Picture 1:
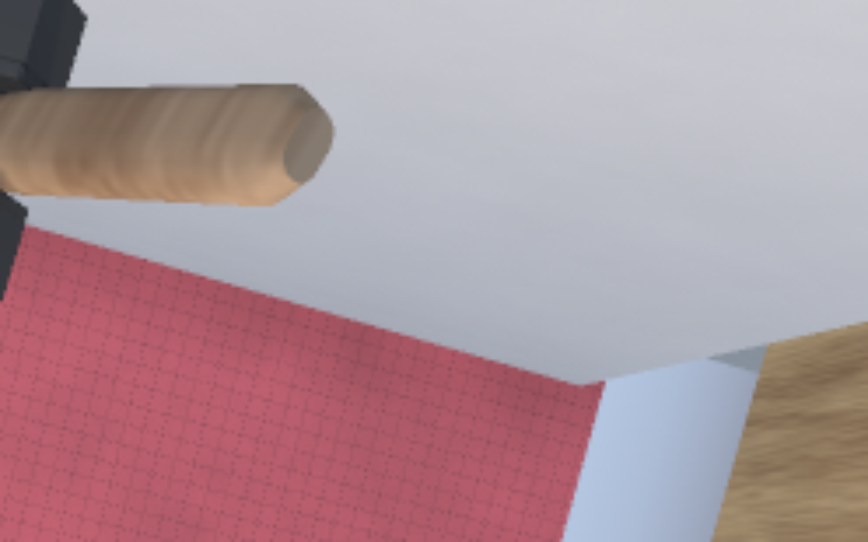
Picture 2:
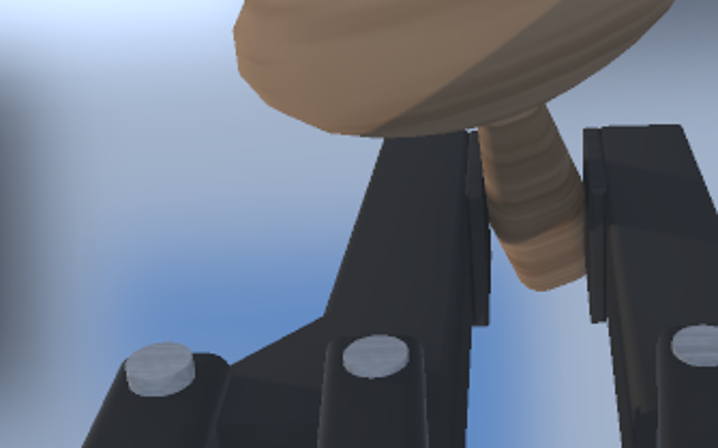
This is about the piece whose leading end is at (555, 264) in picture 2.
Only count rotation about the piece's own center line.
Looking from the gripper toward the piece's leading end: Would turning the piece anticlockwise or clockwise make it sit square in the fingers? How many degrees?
Clockwise, 18°

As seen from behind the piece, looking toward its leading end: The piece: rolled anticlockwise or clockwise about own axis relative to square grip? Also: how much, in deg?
Anticlockwise, 18°

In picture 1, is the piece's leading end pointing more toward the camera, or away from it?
Toward
